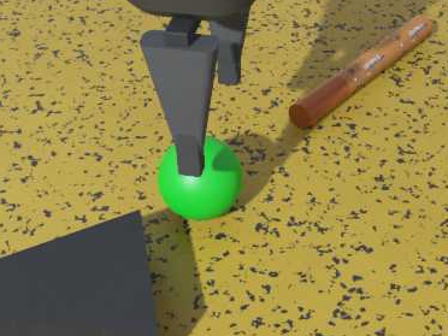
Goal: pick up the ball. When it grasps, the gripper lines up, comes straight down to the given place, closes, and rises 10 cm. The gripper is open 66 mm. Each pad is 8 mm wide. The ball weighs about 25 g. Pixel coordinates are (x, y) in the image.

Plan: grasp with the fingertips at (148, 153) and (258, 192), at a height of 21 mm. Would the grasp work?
Yes.
